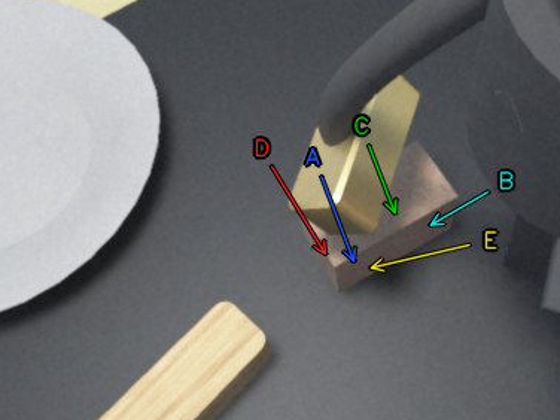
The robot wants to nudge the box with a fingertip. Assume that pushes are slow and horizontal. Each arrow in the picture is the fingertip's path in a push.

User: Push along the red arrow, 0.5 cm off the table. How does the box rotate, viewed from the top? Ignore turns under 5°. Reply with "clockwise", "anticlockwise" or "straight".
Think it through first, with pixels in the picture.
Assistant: The push goes from (271, 166) to (325, 253).
In the picture, it goes mostly down.
The center of mass is at (377, 217). Projected to the push's height, it's at (378, 228).
The push's line passes left of the center of mass.
Pushing down, left of the center of mass, turns it counterclockwise.
Answer: anticlockwise
